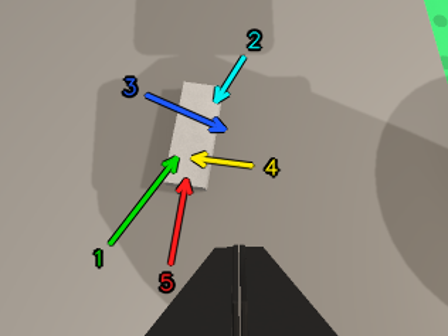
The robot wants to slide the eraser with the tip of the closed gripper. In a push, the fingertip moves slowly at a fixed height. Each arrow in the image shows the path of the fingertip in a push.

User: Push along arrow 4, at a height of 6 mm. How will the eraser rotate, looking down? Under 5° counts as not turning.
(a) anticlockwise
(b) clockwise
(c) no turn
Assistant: b
